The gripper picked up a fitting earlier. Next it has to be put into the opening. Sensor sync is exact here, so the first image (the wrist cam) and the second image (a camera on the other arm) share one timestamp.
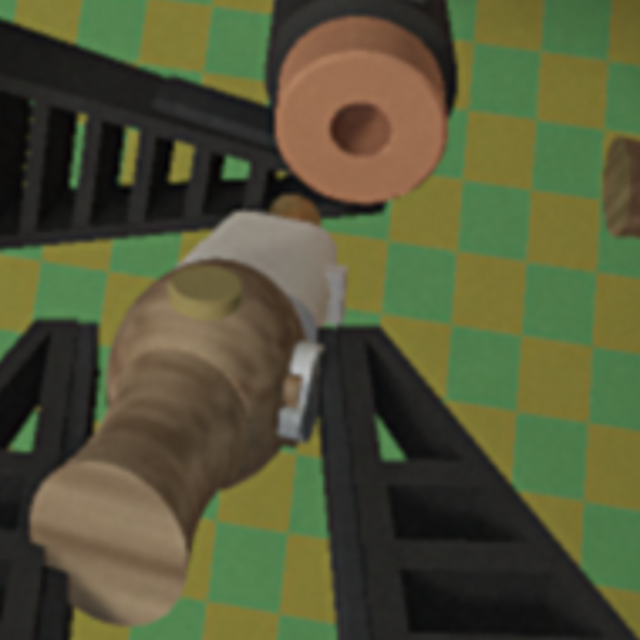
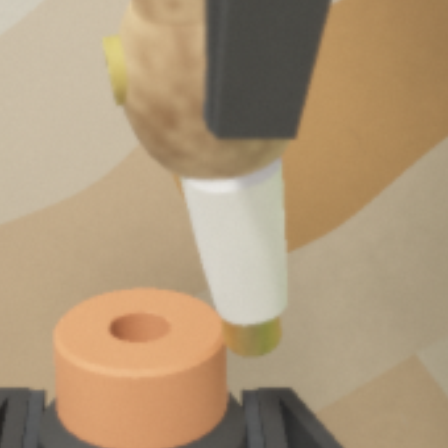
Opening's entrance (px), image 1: [361, 130]
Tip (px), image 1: [295, 220]
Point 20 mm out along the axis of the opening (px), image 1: [362, 289]
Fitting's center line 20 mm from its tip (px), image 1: [225, 341]
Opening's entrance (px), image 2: [139, 326]
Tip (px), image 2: [252, 337]
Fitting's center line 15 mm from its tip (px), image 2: [227, 176]
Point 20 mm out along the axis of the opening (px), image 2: [132, 91]
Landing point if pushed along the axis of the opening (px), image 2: [253, 348]
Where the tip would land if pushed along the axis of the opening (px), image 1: [296, 213]
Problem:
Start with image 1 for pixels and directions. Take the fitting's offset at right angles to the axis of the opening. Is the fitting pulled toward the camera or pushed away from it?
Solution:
pushed
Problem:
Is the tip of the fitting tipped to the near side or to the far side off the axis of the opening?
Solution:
Far side
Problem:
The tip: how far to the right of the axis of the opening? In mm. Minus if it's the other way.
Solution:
-5.2
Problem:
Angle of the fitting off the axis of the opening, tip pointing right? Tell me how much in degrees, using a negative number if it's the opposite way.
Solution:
12
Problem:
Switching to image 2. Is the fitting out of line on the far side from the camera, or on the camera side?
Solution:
On the camera side, 3.7 mm.
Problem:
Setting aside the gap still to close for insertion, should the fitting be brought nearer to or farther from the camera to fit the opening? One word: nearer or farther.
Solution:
farther
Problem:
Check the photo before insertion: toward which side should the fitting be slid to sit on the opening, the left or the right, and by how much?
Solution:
The left, 9.1 mm
